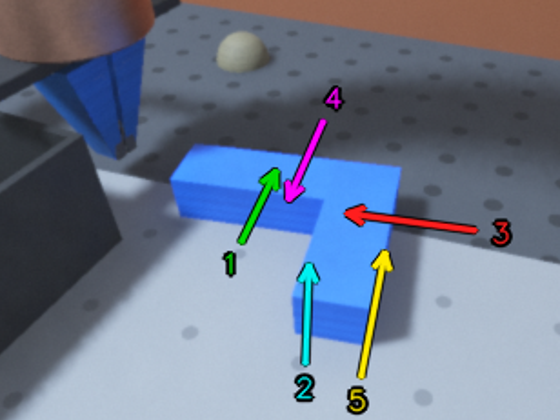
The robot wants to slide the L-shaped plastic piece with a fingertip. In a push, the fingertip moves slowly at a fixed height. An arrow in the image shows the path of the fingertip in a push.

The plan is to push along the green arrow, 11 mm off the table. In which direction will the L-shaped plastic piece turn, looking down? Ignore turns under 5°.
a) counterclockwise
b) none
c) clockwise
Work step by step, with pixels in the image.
The push goes from [241, 241] to [275, 171].
In the image, it goes mostly up.
The center of mass is at [306, 217].
The push's line passes left of the center of mass.
Pushing up, left of the center of mass, turns it clockwise.
Answer: c
